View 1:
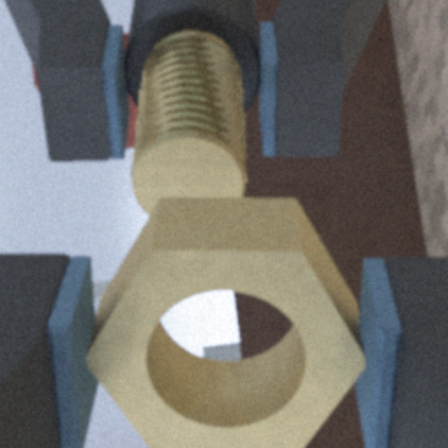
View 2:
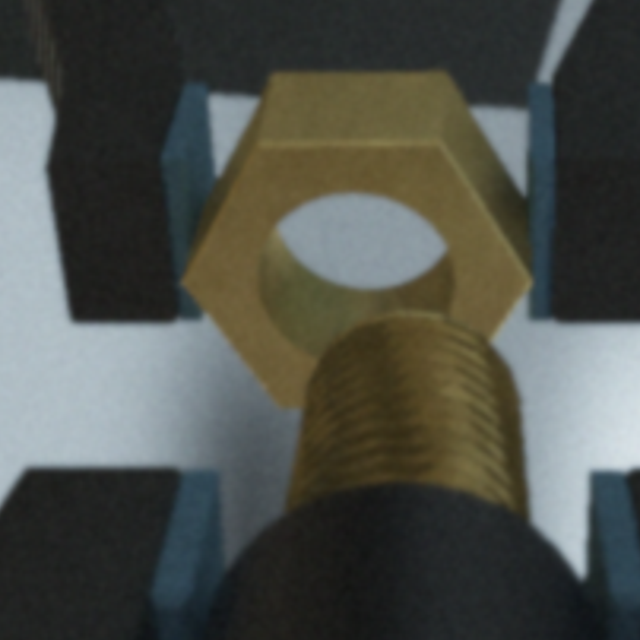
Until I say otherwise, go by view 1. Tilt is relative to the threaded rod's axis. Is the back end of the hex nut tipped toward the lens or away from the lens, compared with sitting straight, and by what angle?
Toward the lens, 9°
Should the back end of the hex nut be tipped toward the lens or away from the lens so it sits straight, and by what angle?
Away from the lens, 9°
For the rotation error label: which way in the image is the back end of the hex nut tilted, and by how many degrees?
Left, 2°
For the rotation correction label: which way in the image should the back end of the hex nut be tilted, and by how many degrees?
Right, 2°
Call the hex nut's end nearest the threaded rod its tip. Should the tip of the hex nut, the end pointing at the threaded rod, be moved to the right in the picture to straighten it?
No
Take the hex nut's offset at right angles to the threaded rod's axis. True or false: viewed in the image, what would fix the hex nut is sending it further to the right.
False
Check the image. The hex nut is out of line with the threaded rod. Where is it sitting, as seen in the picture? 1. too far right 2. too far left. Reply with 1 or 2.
1
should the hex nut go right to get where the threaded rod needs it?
no
